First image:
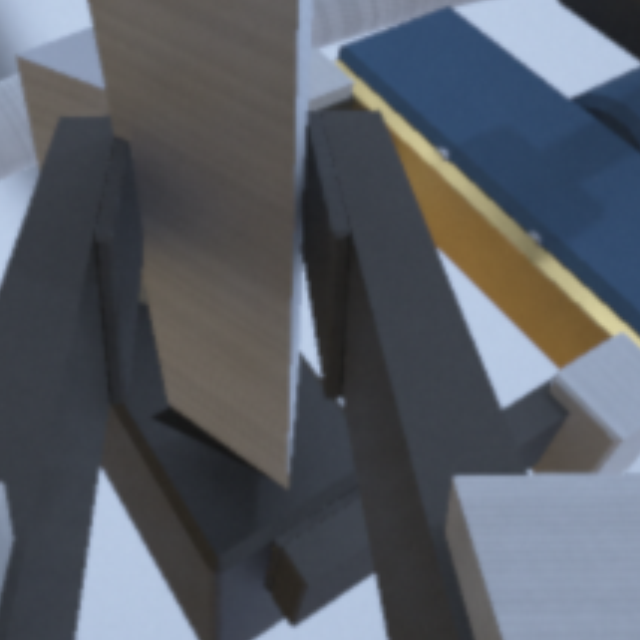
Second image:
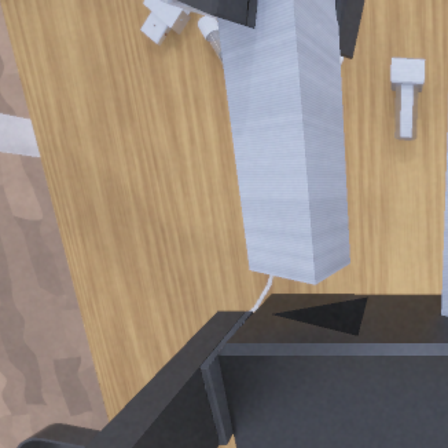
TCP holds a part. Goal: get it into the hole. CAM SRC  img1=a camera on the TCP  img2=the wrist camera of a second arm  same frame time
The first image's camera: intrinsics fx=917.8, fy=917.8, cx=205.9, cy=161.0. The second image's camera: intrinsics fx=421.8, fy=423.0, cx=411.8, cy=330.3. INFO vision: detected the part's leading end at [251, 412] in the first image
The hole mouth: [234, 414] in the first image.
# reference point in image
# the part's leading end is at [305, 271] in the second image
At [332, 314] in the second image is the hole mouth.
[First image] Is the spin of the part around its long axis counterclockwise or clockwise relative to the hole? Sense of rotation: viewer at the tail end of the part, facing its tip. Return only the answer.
clockwise
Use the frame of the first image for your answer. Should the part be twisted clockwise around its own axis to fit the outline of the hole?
no
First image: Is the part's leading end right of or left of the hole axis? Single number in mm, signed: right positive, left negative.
+3
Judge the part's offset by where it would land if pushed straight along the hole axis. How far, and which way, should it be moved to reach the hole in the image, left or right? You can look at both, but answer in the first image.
3 mm left
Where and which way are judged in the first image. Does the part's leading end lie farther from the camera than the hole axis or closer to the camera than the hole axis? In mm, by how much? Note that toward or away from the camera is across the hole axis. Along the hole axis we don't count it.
closer, 5 mm
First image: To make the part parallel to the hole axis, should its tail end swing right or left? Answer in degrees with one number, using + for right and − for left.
+3.0
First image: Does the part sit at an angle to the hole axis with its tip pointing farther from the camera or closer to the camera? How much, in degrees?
farther, 2.6 degrees
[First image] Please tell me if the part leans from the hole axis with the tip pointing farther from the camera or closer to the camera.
farther
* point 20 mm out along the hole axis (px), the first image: [236, 365]
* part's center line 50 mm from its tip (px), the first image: [244, 267]
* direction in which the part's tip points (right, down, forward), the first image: [0.06, 0.65, 0.76]
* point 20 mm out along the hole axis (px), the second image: [327, 243]
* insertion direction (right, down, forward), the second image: [-0.01, 0.92, 0.40]
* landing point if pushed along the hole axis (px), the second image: [309, 313]
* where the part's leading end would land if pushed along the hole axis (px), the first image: [249, 440]
